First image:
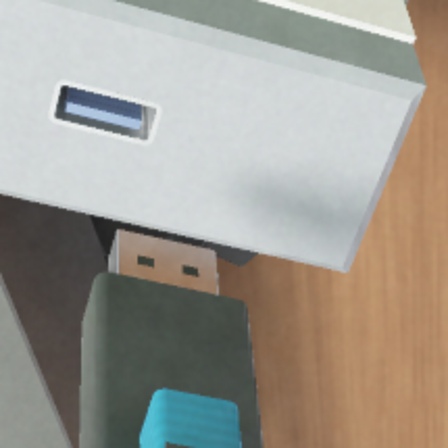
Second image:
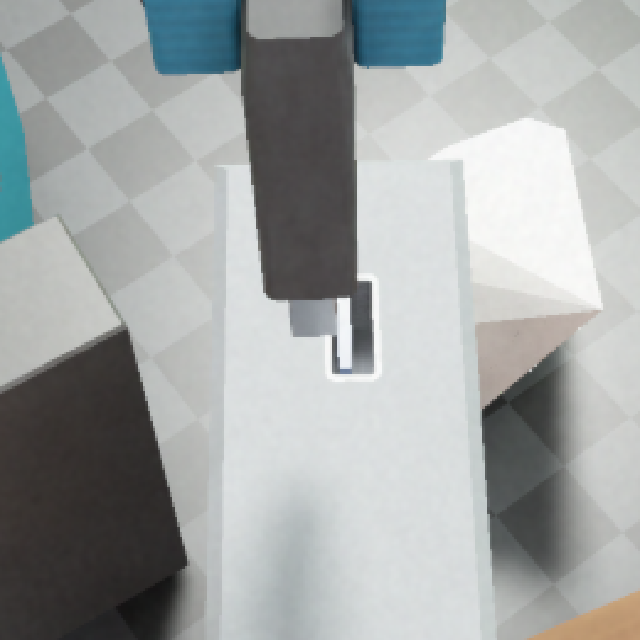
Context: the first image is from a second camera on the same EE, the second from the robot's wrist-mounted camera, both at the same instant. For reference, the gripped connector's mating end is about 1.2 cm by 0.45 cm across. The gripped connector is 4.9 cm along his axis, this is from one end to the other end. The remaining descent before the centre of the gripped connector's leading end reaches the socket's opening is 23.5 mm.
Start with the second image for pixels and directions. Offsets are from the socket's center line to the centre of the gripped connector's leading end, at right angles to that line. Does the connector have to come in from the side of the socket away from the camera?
No
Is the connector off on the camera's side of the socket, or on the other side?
the camera's side
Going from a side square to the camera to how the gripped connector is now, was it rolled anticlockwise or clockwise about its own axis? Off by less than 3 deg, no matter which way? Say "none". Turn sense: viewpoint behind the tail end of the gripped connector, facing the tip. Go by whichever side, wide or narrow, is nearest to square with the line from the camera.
none
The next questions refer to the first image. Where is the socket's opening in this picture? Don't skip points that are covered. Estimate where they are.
[105, 113]
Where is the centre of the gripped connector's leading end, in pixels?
[162, 254]
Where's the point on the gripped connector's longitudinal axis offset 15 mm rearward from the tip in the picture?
[165, 329]
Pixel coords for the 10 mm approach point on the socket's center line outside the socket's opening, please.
[105, 153]
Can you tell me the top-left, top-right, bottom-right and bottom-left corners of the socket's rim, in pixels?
[61, 83], [157, 108], [147, 141], [53, 118]
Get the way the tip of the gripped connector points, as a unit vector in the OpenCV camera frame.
[-0.10, -0.68, 0.73]
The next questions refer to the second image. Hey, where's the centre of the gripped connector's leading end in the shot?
[313, 284]
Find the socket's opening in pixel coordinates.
[352, 326]
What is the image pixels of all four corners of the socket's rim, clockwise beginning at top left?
[329, 280], [372, 278], [375, 375], [331, 376]
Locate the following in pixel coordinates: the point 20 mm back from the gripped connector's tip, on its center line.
[306, 174]
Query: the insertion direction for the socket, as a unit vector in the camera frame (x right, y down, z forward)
[0.02, 0.52, 0.85]
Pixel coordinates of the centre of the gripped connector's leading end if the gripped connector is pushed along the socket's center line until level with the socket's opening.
[319, 389]
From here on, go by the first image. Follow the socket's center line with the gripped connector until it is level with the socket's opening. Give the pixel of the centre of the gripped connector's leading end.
[157, 153]
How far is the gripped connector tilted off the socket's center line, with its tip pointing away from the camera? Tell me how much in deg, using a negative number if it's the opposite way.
0
